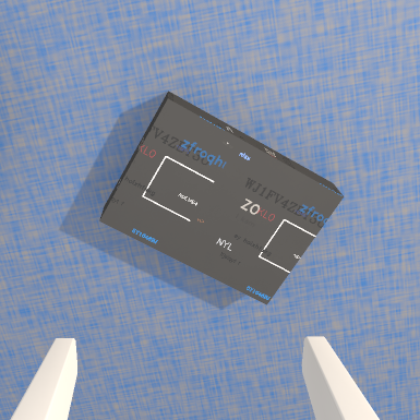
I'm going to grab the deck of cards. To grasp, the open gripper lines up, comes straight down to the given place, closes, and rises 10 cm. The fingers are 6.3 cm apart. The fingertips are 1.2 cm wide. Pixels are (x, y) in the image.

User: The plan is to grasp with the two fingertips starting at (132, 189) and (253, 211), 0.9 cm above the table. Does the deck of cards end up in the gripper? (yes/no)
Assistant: no
